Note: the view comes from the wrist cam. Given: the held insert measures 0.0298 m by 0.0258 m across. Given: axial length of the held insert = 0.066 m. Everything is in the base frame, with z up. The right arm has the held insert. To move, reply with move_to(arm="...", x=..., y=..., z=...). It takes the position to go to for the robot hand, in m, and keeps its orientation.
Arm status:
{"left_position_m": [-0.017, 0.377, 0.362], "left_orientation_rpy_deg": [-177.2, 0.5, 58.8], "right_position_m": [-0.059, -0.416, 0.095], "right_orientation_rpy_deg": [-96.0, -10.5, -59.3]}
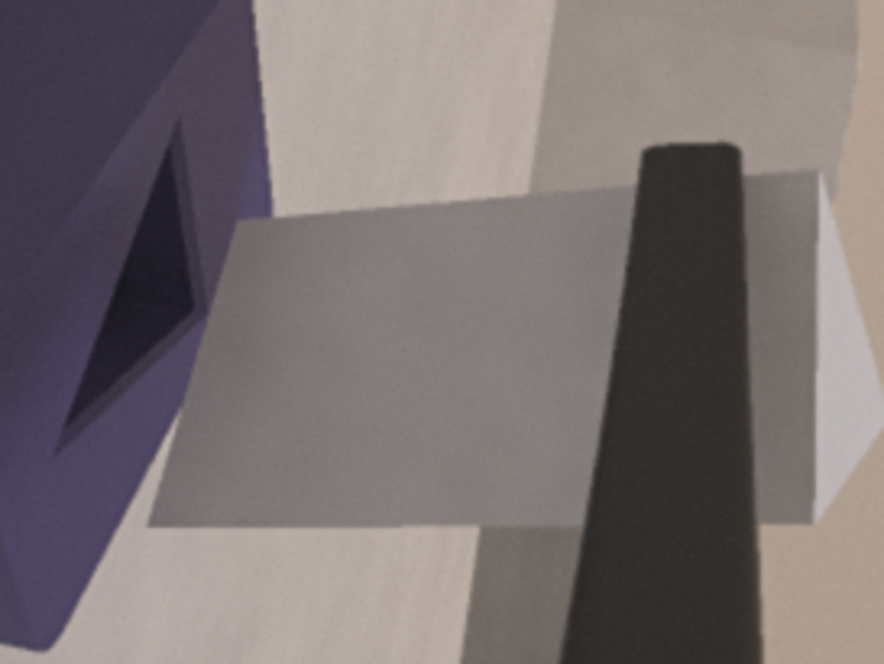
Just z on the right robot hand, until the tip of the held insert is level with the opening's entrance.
move_to(arm="right", x=-0.059, y=-0.416, z=0.083)
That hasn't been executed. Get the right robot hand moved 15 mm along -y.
move_to(arm="right", x=-0.059, y=-0.431, z=0.095)
